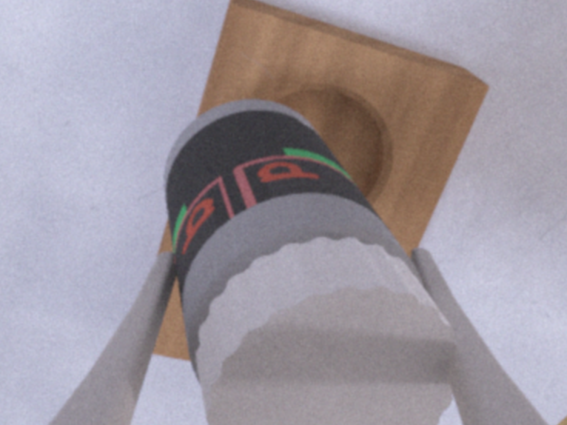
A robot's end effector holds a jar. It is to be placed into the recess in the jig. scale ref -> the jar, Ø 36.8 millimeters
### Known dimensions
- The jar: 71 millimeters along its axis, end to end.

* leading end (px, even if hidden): (246, 174)
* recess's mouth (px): (314, 161)
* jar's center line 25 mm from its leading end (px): (269, 229)
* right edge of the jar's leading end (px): (315, 155)
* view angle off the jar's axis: 27 deg
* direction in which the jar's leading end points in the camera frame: [-0.25, -0.43, 0.87]
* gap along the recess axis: 22.4 mm
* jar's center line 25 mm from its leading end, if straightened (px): (250, 226)
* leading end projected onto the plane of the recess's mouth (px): (243, 140)
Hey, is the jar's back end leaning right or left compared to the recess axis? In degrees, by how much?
right, 8 deg
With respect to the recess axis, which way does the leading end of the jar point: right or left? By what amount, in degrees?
left, 8 deg
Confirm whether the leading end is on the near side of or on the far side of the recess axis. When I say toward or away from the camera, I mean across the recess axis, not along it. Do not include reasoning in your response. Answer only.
near side
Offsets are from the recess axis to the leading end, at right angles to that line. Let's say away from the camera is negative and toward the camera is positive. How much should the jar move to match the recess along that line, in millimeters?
-9.7 mm
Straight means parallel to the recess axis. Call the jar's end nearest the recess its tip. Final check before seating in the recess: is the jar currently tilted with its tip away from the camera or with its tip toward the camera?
It is tilted with its tip 4° toward the camera.
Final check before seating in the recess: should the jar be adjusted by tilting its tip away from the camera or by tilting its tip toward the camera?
It should be adjusted by tilting its tip 4° away from the camera.
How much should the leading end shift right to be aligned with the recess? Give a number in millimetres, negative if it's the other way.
+16.8
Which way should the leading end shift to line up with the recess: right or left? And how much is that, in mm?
right, 16.8 mm
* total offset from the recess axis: 19.4 mm
